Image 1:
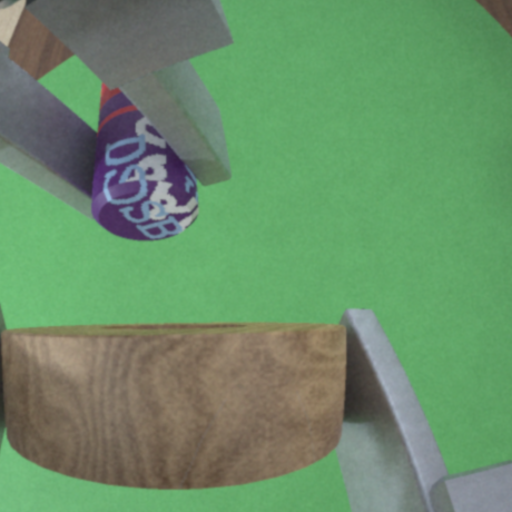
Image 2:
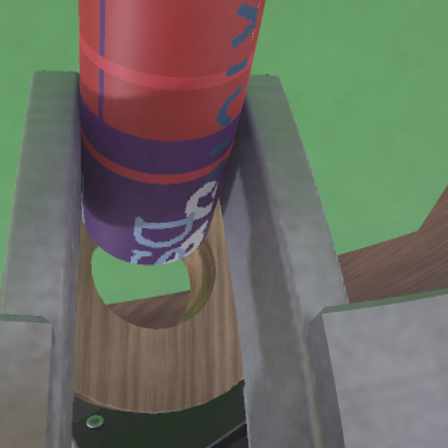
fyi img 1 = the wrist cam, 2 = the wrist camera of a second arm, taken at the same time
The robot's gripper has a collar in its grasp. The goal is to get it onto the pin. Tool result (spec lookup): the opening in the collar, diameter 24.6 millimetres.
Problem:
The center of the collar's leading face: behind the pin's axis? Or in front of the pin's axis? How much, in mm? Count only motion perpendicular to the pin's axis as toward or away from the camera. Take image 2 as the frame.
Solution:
behind, 4.2 mm

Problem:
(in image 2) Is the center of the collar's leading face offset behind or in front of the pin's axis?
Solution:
behind

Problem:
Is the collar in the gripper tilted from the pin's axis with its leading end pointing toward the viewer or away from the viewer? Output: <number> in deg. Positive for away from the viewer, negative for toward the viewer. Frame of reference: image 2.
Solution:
-15.6

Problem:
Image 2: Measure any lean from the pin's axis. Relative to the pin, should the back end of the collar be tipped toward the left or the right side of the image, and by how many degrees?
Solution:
Toward the right side, 10.6 degrees

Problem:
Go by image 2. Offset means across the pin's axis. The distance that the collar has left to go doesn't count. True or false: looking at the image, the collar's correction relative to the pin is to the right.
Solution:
False

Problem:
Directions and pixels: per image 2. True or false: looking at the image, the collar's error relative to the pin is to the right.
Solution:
True
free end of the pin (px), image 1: [145, 218]
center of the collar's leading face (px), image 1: [173, 326]
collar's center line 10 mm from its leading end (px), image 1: [174, 385]
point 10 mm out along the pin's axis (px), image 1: [144, 267]
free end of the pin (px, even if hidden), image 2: [146, 216]
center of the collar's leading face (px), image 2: [155, 266]
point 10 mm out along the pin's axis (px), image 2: [141, 252]
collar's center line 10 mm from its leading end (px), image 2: [143, 278]
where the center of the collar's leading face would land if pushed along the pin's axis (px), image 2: [167, 198]
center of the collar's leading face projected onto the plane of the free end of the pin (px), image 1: [171, 222]

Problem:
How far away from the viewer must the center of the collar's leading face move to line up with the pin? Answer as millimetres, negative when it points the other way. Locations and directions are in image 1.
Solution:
-1.6

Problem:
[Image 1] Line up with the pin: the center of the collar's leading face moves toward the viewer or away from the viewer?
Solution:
toward
